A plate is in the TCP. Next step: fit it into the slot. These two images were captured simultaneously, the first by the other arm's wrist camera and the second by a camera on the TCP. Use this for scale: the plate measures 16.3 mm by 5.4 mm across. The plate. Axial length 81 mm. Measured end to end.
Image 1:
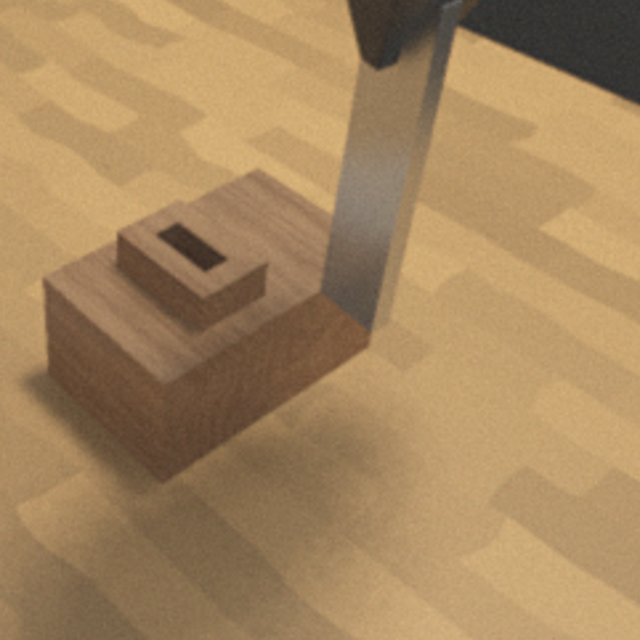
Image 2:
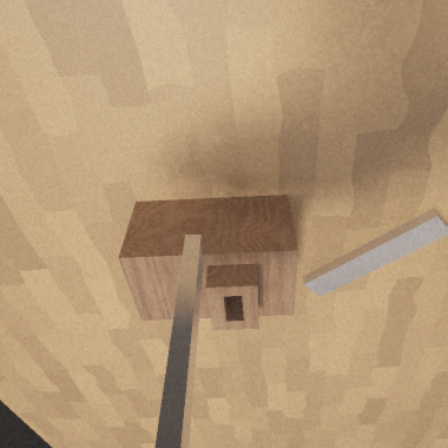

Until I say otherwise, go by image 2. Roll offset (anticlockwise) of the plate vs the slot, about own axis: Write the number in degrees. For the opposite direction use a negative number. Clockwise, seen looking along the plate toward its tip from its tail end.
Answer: -3
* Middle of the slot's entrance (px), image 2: (234, 309)
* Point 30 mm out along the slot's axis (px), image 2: (234, 384)
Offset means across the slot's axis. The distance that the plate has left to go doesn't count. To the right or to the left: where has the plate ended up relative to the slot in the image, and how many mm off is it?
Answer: To the left, 16.2 mm
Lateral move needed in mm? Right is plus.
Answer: 16.2 mm
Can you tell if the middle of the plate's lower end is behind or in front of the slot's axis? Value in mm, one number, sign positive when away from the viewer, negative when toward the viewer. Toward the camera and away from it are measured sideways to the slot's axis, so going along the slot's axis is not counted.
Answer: -40.2
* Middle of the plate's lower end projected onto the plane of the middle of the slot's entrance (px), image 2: (195, 244)
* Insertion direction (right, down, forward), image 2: [-0.01, -0.60, 0.80]
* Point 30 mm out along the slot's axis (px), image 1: (195, 144)
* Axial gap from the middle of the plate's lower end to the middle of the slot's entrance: 2.8 mm
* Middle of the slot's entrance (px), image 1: (191, 246)
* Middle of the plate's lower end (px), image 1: (353, 307)
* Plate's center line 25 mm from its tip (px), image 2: (187, 313)
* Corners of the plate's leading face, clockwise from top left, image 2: (185, 234), (201, 234), (203, 266), (188, 266)
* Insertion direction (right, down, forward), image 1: [0.00, 0.80, 0.60]
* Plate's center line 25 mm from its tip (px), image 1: (370, 223)
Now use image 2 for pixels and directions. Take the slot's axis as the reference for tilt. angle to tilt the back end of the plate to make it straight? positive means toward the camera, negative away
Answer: -2°
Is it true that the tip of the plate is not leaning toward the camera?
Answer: Yes
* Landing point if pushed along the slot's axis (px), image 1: (352, 316)
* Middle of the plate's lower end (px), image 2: (194, 250)
